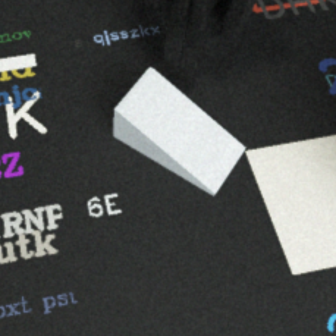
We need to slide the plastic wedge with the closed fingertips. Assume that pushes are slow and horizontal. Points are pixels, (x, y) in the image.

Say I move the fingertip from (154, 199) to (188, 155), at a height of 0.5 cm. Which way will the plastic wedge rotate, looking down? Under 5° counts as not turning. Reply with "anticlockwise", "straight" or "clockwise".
anticlockwise
